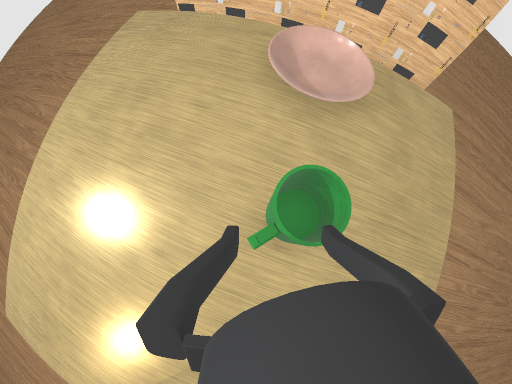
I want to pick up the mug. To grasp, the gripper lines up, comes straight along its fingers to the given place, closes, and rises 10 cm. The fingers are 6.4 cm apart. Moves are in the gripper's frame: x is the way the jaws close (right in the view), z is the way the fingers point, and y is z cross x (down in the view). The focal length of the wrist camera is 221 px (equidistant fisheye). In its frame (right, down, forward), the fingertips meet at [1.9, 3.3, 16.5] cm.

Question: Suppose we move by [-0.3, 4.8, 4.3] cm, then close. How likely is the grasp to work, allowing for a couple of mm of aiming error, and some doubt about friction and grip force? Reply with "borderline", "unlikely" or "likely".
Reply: unlikely

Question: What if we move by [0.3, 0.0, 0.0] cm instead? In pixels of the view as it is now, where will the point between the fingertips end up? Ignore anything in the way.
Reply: [285, 235]

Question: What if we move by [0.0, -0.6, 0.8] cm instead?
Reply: [280, 223]

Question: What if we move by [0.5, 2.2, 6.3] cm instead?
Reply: [277, 229]

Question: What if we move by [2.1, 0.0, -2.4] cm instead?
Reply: [316, 249]
